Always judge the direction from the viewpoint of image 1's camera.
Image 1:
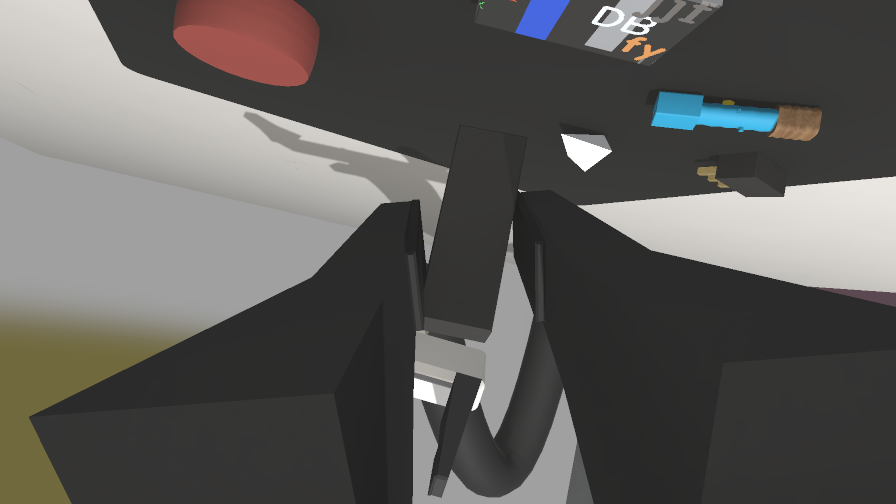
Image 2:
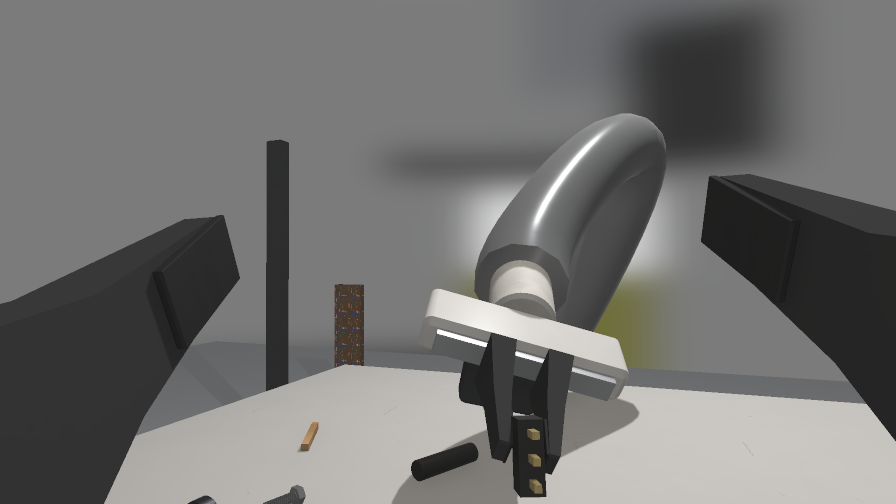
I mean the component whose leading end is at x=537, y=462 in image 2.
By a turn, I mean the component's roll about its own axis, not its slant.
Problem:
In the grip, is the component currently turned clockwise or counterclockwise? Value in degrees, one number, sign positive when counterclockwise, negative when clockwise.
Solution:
-16
